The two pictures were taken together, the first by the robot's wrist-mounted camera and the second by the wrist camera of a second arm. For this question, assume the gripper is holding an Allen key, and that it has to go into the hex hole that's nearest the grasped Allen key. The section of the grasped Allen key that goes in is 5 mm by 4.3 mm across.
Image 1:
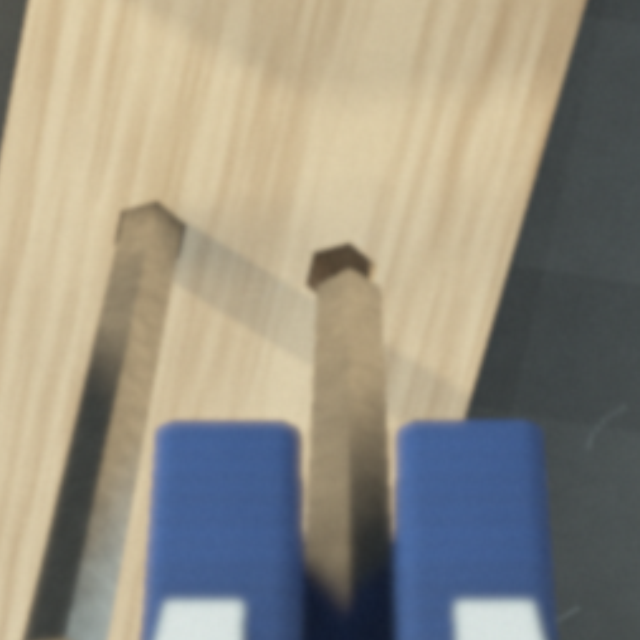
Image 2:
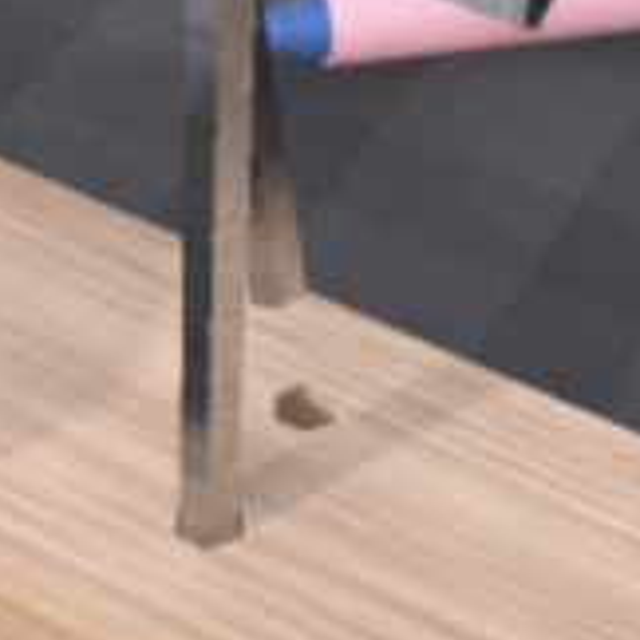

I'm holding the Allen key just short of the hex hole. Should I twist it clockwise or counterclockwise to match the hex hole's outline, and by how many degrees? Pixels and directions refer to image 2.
Clockwise, 13 degrees.
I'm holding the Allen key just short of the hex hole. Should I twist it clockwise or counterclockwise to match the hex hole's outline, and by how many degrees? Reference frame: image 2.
Clockwise, 13 degrees.
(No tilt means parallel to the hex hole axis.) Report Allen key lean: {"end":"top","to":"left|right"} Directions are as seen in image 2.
{"end":"top","to":"left"}
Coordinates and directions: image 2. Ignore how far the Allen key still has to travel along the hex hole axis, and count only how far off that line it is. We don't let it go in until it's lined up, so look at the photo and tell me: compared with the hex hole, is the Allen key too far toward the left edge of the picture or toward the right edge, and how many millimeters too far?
Toward the left edge, 3 mm
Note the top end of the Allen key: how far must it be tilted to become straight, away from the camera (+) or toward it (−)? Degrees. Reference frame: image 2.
-3°
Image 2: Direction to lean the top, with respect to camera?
Toward the camera.
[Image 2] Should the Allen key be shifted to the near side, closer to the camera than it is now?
Yes
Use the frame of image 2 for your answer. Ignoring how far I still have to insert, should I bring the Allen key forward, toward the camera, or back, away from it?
I should bring it forward.
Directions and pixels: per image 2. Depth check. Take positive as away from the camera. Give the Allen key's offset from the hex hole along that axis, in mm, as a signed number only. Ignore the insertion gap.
+2
